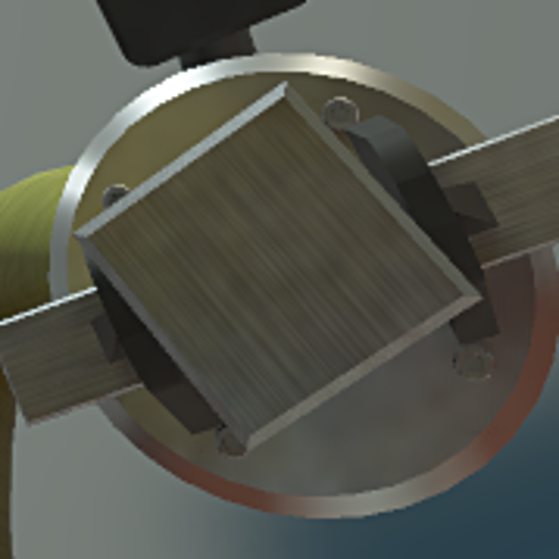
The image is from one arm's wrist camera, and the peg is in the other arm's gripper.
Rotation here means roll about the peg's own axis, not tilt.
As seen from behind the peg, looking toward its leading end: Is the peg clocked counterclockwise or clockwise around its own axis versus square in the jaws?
clockwise

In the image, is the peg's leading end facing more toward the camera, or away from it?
toward

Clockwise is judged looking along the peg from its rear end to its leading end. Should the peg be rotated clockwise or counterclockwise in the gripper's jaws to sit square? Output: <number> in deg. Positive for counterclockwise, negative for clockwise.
14
